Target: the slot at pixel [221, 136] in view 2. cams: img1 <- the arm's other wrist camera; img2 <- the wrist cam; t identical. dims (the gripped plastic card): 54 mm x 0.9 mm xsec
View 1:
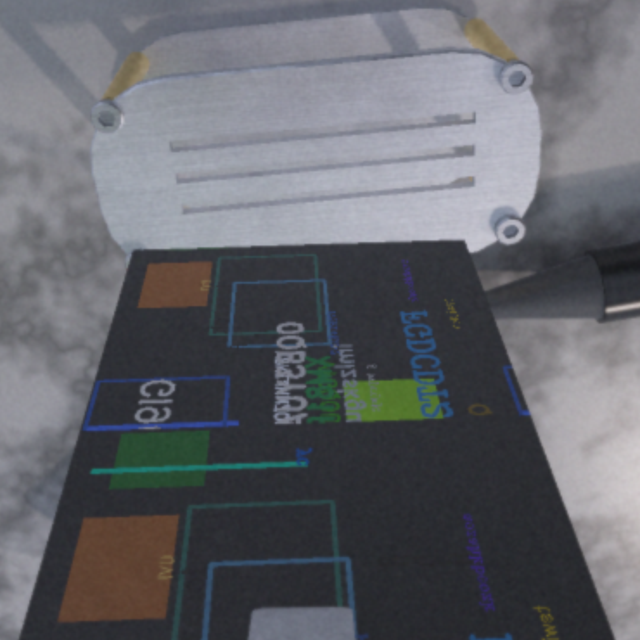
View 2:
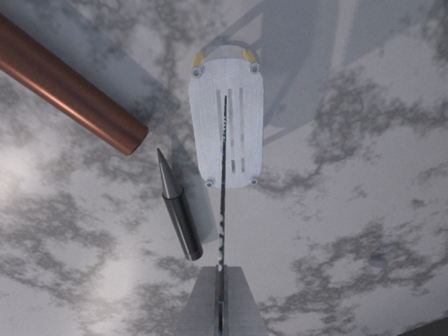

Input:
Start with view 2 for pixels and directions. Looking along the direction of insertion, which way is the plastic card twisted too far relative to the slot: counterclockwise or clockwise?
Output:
clockwise
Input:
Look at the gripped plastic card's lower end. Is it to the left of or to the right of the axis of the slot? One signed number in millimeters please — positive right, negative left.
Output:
1.6
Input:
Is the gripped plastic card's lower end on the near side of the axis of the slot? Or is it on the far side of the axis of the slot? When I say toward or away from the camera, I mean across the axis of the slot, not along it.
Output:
near side
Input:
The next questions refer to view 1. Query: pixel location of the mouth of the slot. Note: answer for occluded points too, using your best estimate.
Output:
(327, 195)
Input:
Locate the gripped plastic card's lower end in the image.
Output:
(299, 246)
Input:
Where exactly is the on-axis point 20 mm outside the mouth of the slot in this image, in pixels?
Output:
(332, 243)
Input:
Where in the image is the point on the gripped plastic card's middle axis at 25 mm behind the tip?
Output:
(302, 335)
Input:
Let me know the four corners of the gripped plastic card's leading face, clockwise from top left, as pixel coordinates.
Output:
(141, 248), (456, 238), (455, 243), (142, 253)
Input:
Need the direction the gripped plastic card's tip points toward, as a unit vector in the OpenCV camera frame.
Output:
[-0.03, -0.56, 0.83]
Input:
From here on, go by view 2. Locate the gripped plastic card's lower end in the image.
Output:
(225, 147)
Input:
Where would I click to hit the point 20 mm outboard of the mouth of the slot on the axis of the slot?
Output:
(222, 153)
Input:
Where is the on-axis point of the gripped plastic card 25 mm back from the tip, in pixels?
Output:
(224, 177)
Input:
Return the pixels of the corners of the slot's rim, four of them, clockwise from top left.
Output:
(216, 90), (220, 89), (225, 173), (222, 173)
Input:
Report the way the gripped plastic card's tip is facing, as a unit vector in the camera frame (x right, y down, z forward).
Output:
[0.02, -0.57, 0.82]
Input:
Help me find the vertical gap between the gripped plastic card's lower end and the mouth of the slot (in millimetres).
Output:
23.2
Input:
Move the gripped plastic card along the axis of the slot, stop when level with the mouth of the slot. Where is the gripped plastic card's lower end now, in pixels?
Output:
(223, 127)
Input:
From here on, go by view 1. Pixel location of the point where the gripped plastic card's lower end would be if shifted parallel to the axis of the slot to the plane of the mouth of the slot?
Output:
(297, 189)
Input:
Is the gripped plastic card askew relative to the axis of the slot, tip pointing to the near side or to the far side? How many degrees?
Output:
3° to the near side
